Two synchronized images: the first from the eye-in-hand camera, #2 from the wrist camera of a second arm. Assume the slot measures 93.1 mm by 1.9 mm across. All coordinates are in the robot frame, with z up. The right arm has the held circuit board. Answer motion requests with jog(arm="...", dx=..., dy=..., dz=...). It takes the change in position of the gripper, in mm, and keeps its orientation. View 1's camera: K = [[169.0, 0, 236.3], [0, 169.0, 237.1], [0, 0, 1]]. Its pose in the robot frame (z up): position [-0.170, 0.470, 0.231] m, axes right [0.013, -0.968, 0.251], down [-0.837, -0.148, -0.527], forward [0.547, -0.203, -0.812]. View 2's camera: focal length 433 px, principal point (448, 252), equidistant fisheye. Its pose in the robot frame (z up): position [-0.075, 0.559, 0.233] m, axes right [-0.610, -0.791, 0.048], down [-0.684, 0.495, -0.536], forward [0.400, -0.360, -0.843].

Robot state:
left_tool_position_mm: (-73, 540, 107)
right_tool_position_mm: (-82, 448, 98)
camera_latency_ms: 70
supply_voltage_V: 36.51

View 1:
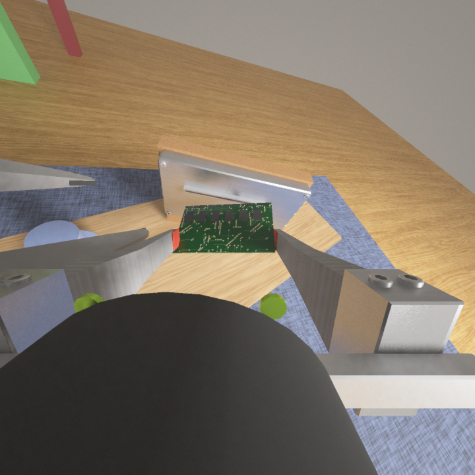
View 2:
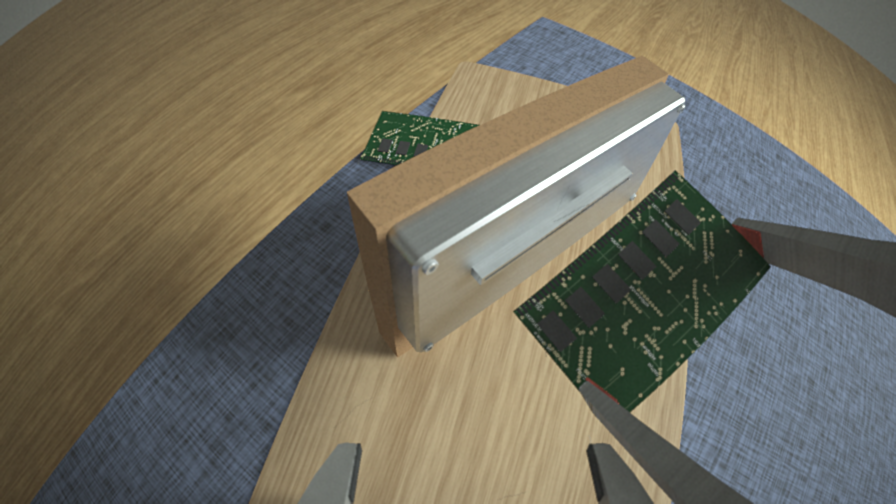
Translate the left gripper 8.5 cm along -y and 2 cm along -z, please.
jog(arm="left", dx=0, dy=-85, dz=-20)
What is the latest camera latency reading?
70 ms
